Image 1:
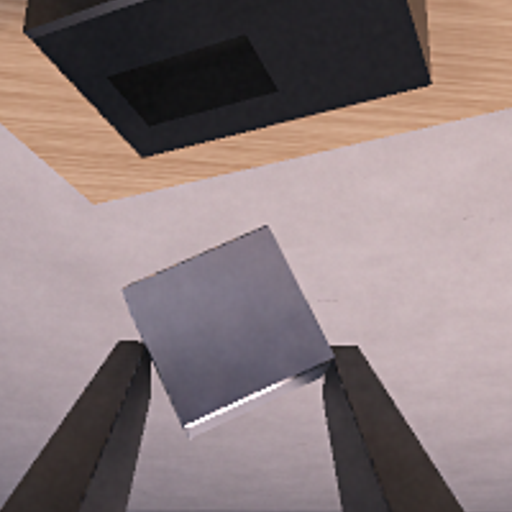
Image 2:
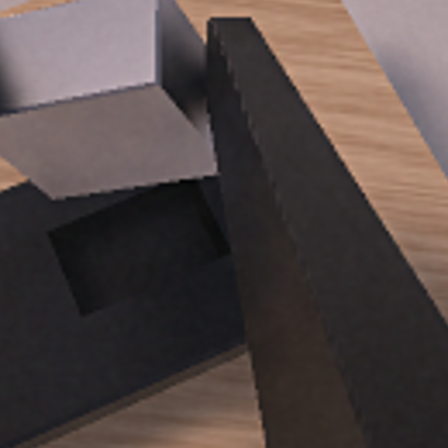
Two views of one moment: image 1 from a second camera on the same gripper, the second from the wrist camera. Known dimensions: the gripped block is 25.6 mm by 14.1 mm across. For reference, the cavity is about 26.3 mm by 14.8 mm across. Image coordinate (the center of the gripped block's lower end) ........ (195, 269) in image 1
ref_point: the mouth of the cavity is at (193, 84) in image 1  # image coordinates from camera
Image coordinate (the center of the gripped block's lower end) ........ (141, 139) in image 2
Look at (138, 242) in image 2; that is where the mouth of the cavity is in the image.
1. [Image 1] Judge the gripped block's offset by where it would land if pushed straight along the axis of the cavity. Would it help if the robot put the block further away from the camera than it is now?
No
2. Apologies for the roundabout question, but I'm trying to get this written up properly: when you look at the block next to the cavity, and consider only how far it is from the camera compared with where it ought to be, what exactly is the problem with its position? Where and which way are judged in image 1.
It's too far from the camera
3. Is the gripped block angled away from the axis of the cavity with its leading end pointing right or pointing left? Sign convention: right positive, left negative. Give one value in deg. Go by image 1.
-27
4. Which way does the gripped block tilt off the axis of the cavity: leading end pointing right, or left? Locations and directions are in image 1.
Left
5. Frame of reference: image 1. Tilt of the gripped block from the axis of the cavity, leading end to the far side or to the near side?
Near side
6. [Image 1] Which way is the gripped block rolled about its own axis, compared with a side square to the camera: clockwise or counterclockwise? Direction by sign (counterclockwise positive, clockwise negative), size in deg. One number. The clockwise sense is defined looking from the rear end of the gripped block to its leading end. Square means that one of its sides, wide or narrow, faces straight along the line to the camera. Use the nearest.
-7
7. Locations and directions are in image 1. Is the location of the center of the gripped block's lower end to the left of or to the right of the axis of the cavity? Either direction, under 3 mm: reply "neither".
neither
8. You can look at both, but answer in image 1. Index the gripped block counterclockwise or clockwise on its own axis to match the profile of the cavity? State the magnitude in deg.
Counterclockwise, 24°
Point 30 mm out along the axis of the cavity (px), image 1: (184, 236)
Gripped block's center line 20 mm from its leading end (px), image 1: (246, 376)
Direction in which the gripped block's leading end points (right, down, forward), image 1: [-0.43, -0.89, 0.19]
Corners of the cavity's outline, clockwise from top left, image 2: (46, 231), (192, 171), (232, 252), (81, 317)
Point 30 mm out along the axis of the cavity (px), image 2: (151, 188)
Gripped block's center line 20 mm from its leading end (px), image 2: (75, 69)
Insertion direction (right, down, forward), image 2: [-0.01, 0.43, 0.91]
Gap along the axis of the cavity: 32.9 mm
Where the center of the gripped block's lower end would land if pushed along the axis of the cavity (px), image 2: (129, 206)
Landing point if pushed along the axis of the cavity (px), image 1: (203, 106)
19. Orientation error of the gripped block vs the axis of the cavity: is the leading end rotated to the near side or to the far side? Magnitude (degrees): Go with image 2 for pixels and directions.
Near side, 2°
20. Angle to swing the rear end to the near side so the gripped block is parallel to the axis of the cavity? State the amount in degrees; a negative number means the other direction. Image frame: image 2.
2
